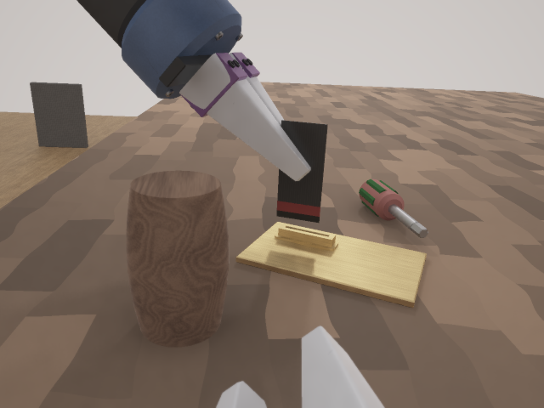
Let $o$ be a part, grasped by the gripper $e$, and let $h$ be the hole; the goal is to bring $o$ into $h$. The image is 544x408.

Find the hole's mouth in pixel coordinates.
(306, 231)
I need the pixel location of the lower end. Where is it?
(297, 219)
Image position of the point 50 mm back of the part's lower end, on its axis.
(303, 137)
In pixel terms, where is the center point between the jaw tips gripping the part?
(305, 174)
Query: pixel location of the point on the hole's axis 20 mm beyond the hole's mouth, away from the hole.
(309, 200)
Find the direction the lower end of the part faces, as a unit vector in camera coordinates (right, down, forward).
[-0.04, 0.94, 0.35]
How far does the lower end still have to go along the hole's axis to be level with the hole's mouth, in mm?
7.0 mm
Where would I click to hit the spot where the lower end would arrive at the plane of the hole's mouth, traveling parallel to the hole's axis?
(296, 229)
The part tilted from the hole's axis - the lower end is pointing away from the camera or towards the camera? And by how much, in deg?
0°
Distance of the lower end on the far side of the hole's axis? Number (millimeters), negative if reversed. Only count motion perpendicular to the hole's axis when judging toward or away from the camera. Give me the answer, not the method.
0.7
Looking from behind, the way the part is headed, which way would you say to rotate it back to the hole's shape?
Clockwise.
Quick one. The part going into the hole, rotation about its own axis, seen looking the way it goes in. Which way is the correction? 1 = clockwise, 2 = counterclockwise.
1
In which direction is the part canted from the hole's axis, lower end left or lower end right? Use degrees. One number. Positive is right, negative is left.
0
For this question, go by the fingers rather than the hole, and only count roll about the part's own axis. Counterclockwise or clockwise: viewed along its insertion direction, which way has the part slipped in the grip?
It has slipped clockwise in the grip.
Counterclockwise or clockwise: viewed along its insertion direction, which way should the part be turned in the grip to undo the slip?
It should be turned counterclockwise in the grip.
